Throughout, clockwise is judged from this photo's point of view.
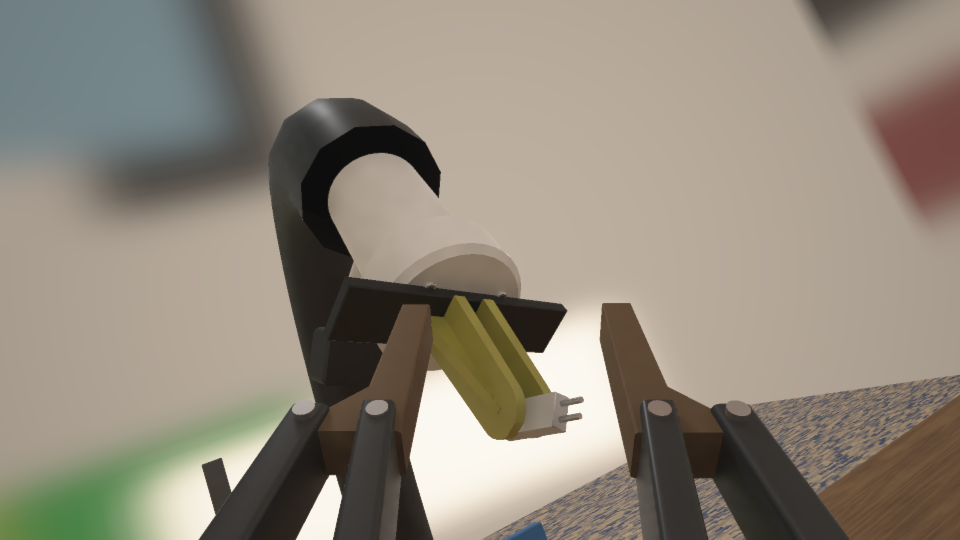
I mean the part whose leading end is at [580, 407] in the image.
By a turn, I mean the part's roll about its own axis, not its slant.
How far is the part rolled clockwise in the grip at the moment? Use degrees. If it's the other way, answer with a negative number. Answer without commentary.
18
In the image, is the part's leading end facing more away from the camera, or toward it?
toward
